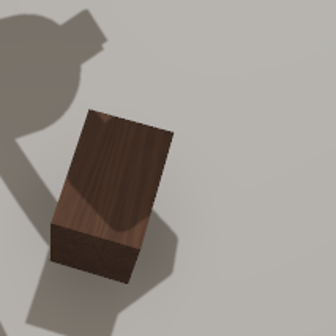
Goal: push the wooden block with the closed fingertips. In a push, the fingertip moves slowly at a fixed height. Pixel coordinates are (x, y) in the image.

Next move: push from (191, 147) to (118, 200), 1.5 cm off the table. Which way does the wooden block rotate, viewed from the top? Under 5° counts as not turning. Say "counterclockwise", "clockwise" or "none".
none
